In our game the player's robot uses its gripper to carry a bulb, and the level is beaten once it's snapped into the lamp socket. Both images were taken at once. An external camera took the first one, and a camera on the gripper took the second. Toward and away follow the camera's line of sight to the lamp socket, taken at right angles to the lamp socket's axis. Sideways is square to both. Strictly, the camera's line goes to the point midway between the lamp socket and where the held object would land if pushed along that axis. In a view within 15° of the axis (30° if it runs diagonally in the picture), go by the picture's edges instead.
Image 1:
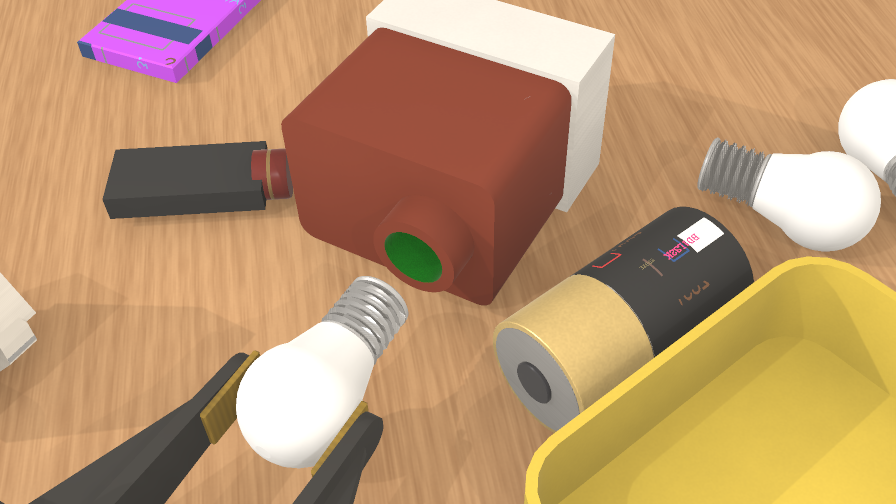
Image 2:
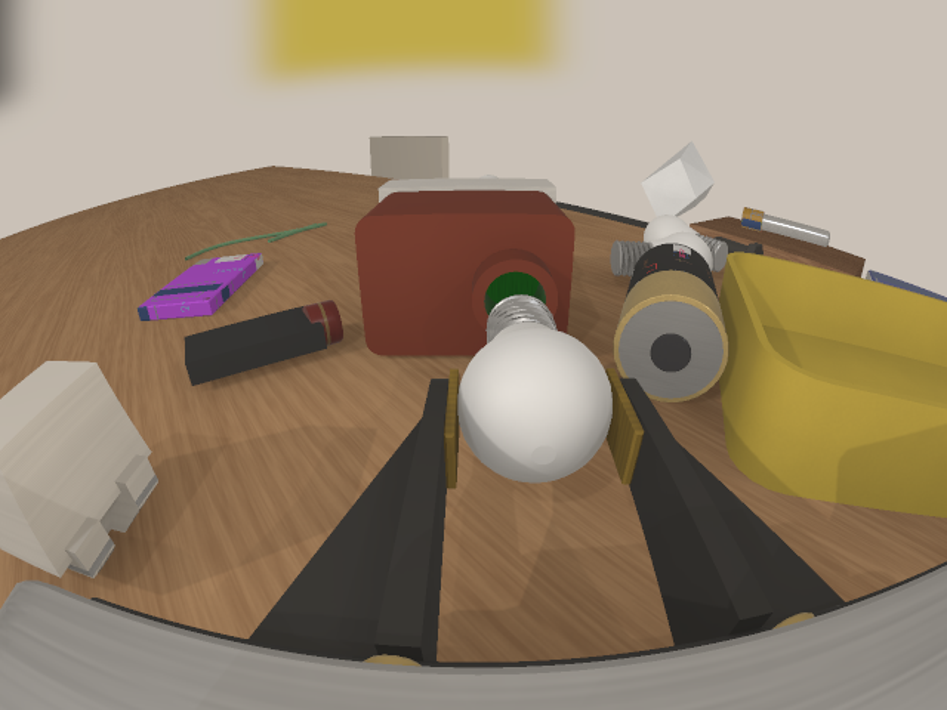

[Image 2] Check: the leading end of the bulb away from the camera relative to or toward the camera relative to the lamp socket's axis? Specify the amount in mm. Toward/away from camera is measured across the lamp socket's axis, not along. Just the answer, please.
0.0 mm
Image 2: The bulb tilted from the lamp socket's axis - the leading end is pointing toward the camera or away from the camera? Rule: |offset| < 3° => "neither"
neither
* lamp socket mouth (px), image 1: (413, 257)
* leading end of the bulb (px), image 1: (381, 299)
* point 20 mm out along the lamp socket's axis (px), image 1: (372, 310)
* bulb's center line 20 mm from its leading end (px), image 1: (337, 356)
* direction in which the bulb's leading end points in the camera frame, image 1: [0.48, -0.65, 0.58]
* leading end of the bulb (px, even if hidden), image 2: (519, 324)
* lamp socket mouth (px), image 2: (515, 301)
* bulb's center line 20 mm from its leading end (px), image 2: (527, 364)
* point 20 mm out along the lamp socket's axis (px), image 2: (521, 331)
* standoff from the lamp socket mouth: 15.7 mm
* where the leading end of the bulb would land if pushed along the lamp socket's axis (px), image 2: (515, 301)
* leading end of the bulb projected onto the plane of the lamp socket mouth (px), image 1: (413, 257)
